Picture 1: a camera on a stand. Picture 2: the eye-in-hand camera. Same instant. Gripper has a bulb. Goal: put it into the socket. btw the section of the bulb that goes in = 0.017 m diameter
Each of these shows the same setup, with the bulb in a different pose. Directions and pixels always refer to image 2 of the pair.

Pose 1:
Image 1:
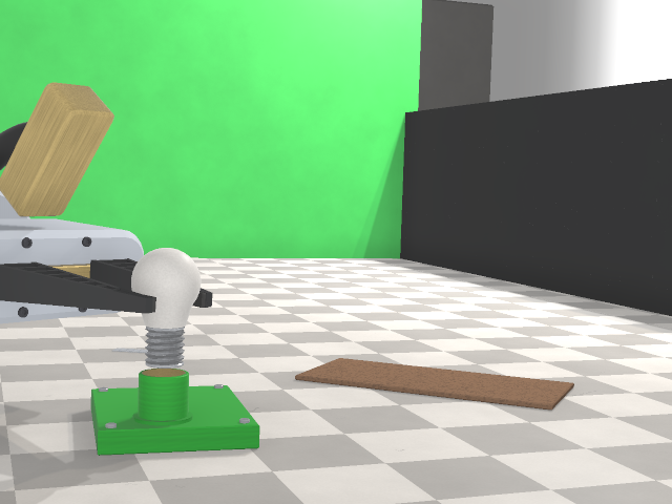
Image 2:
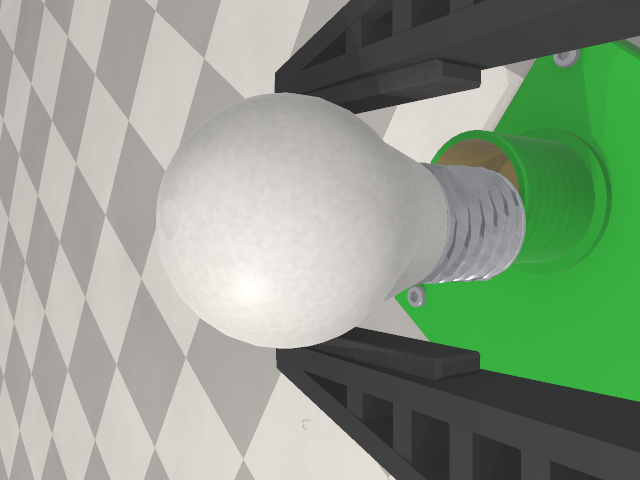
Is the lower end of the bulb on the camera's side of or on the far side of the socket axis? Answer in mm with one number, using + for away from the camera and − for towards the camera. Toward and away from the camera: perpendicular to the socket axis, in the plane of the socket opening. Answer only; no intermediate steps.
-4

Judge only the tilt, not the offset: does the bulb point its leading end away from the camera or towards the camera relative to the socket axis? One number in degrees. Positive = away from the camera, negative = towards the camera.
0.0

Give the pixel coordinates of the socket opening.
[469, 197]

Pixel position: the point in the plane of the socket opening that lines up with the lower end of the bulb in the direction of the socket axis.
[489, 224]

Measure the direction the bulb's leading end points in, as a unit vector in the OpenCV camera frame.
[0.79, 0.00, 0.62]

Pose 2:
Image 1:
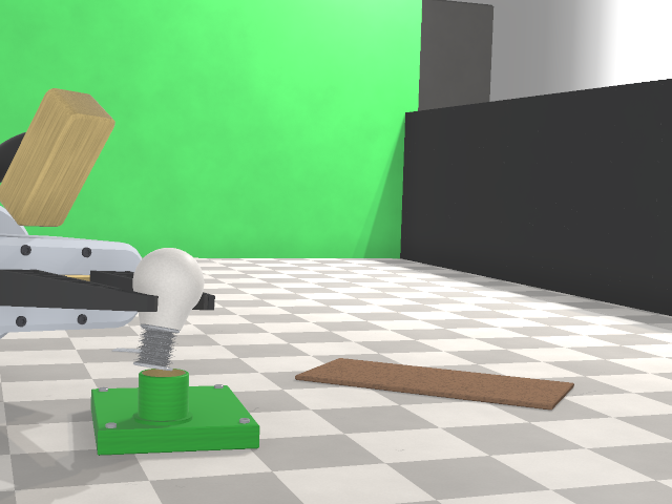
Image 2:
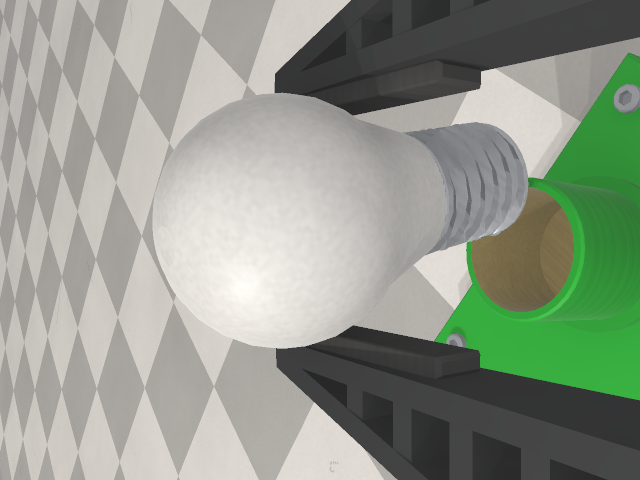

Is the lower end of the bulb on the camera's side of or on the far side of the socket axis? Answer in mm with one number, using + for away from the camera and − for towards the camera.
5

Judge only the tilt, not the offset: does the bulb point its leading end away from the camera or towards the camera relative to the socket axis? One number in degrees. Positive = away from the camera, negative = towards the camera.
2.1

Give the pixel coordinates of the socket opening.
[518, 249]

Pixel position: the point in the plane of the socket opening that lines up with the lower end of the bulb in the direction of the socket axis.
[501, 181]

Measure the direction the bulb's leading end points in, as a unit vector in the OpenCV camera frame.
[0.80, -0.19, 0.57]

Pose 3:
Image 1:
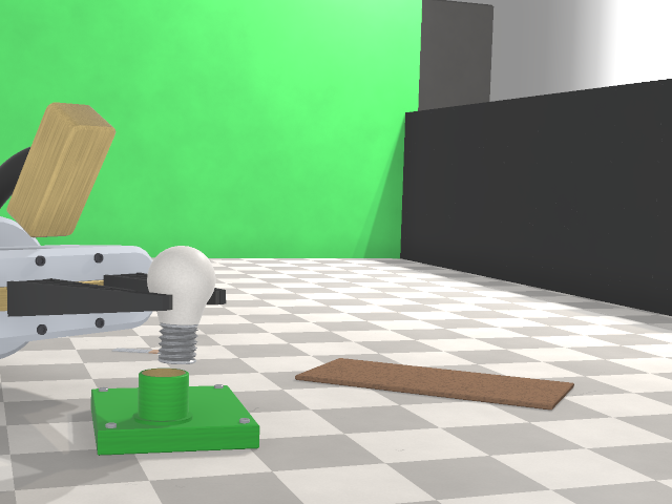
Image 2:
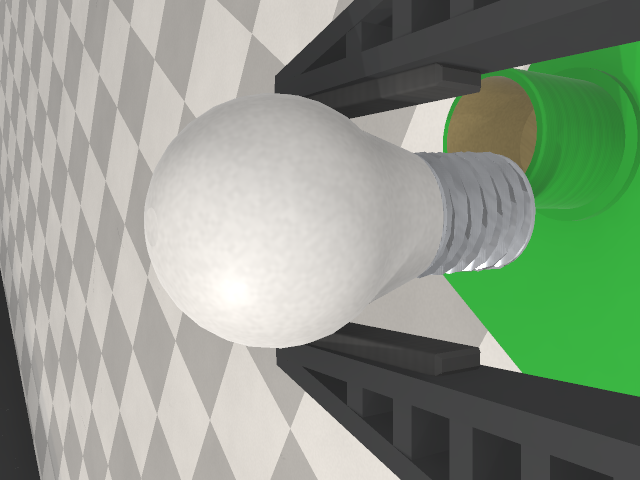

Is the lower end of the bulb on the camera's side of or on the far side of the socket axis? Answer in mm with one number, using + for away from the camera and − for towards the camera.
-5

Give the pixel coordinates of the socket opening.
[488, 137]

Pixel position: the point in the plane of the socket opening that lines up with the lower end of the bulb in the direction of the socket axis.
[506, 211]

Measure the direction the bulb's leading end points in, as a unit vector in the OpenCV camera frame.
[0.85, -0.06, 0.52]
